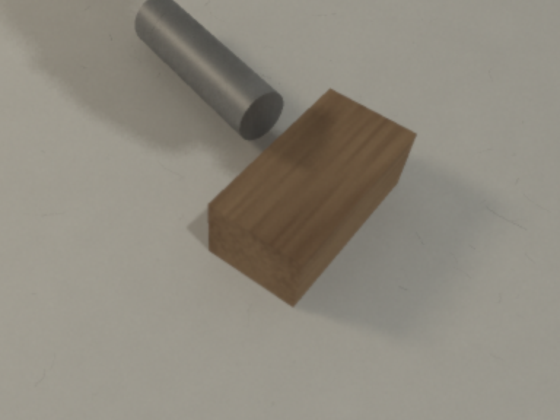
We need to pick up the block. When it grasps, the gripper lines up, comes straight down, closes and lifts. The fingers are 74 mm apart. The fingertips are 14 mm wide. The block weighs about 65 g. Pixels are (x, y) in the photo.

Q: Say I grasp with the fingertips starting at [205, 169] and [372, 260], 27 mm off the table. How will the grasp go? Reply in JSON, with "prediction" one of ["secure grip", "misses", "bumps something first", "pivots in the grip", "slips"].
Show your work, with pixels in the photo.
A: Way in: clear.
The fingers overlap it by 3 mm from their tips.
Width at the pads: 42 mm
Once gripped, the pads press on it head-on.
Weight: about 65 g
Center of mass: [312, 192], 24 mm horizontally from the middle of where it's gripped
The pads can hold that.
Answer: {"prediction": "secure grip"}
